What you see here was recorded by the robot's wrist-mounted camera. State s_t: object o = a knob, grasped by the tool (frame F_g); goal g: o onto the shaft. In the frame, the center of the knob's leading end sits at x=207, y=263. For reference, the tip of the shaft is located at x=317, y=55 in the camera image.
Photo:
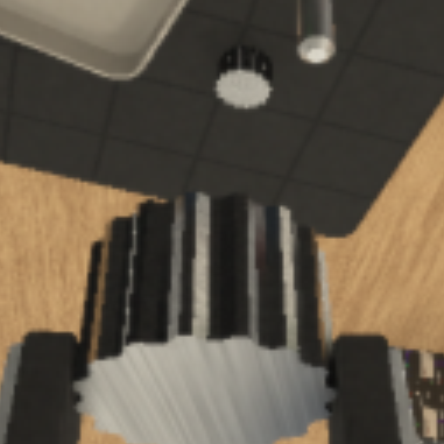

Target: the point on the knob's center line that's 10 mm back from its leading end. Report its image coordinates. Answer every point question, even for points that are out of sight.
x=206, y=339
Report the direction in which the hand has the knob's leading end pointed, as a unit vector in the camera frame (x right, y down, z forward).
[-0.01, -0.72, 0.70]
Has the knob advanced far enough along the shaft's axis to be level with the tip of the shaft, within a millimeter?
no
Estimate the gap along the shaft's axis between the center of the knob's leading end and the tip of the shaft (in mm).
30 mm
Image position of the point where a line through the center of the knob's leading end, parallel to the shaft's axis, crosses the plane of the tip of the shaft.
x=216, y=87
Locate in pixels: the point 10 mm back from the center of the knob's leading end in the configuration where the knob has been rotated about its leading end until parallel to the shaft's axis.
x=203, y=340
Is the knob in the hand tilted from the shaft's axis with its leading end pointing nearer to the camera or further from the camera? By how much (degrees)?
further, 1.0 degrees
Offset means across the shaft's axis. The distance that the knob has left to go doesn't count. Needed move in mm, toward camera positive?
6 mm
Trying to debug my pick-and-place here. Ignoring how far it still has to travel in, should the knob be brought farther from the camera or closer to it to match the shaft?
Closer
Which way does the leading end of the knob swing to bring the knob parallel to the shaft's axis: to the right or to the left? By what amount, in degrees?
right, 1.7 degrees
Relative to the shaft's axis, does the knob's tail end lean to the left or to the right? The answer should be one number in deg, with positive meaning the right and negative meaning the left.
1.7
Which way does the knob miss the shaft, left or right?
left
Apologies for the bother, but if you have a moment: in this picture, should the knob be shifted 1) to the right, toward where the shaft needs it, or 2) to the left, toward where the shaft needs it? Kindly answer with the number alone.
1
